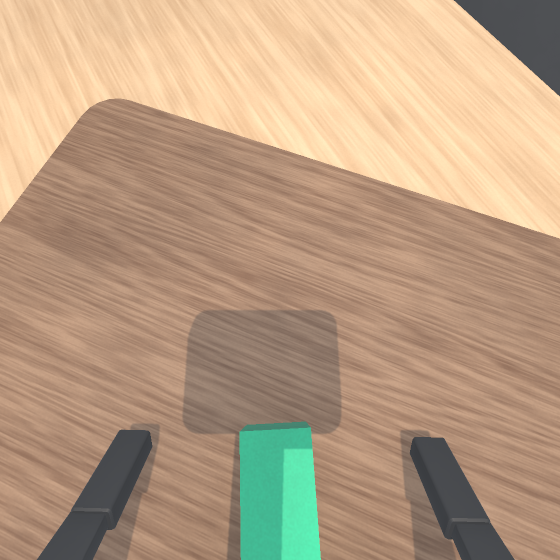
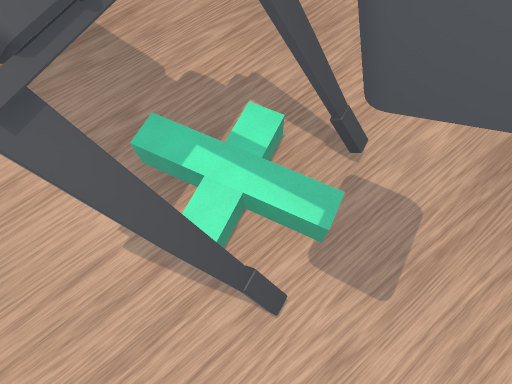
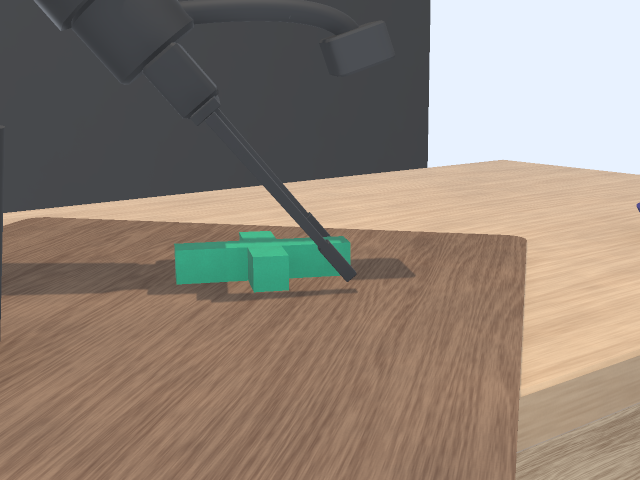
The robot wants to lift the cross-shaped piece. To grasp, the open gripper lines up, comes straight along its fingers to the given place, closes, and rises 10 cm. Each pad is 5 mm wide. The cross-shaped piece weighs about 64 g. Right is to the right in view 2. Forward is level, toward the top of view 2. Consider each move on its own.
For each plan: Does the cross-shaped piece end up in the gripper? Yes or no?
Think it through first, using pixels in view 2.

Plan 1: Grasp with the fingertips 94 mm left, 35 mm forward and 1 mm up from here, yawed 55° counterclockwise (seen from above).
Open fingertips: (118, 100) and (167, 223)
Their height above the table: 9 mm
Way in: clear.
The fingers overlap it by 5 mm from their tips.
They meet a corner or a slope.
That's too steep for friction to hold.
Answer: No

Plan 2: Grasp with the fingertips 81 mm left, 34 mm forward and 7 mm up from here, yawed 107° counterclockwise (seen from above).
Open fingertips: (87, 136) and (240, 166)
Their height above the table: 16 mm
Way in: a finger hits the cross-shaped piece at (237, 177).
Answer: No
